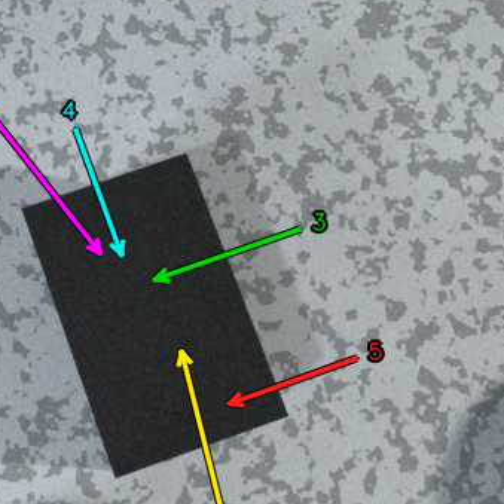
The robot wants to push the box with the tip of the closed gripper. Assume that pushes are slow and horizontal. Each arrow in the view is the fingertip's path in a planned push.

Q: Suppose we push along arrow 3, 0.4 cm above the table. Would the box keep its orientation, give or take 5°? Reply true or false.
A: false
